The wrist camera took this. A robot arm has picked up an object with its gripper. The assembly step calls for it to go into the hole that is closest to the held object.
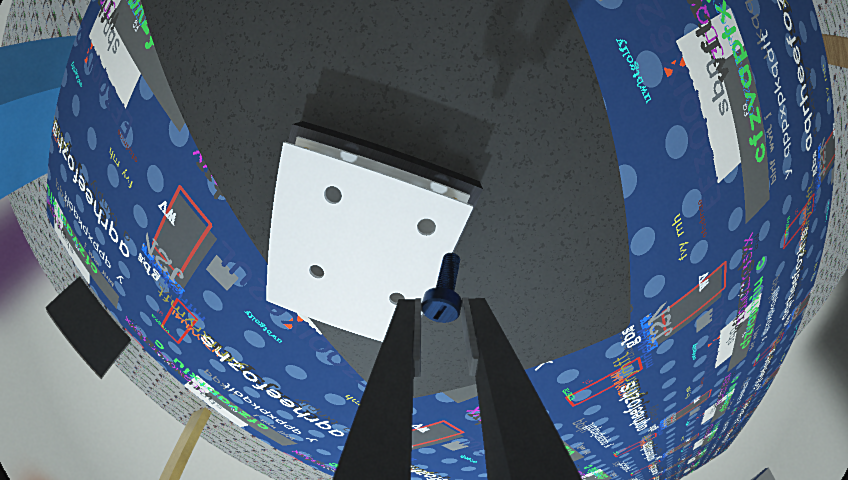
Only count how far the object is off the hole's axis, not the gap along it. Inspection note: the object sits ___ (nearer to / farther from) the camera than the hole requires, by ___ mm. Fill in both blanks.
Farther from, 1.2 mm
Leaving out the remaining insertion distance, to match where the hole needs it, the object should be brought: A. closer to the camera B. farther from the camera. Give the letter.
A
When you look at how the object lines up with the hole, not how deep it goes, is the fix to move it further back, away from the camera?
No
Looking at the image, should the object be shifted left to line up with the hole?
Yes
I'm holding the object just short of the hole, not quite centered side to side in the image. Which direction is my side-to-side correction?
Leftward.
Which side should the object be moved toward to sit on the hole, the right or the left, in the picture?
left
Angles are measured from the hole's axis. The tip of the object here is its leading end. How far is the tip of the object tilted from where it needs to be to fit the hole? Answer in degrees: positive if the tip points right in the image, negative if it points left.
+10.2°
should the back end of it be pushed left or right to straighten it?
right
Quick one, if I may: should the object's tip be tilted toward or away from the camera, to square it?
Away
